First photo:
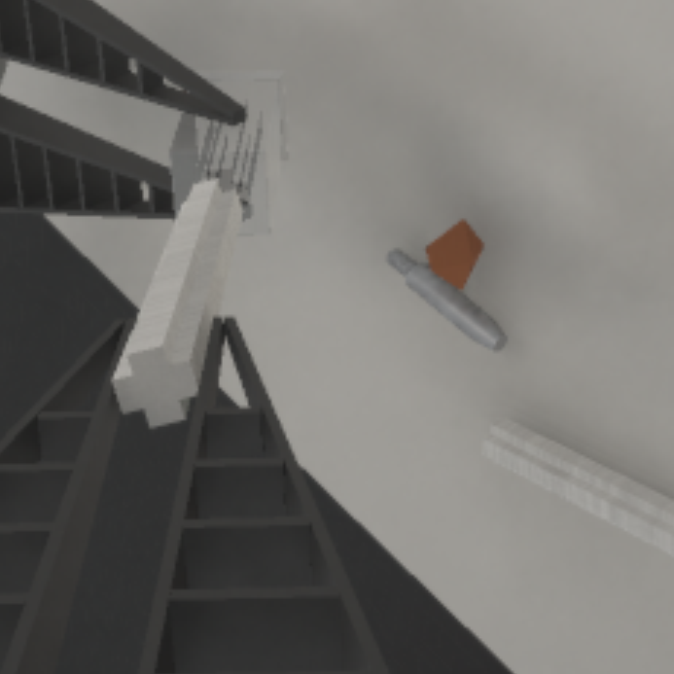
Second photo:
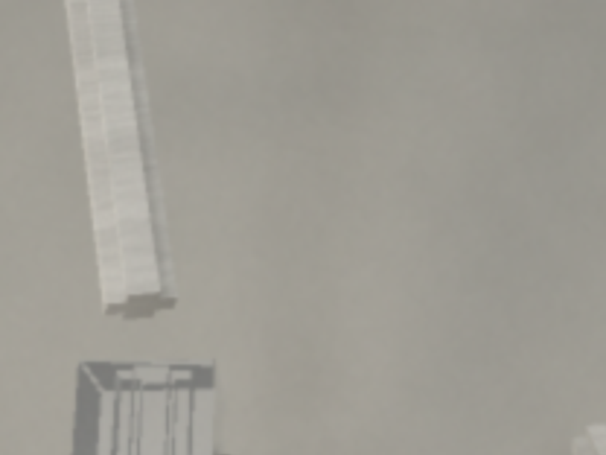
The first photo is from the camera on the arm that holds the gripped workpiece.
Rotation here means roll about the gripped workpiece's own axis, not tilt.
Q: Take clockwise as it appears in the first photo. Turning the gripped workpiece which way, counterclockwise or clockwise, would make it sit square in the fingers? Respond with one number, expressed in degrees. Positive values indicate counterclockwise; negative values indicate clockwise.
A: -13
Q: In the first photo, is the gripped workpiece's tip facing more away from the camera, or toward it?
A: away
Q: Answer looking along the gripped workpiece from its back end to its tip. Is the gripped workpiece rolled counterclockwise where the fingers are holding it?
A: yes
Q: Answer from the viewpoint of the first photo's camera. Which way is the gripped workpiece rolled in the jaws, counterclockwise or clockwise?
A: counterclockwise
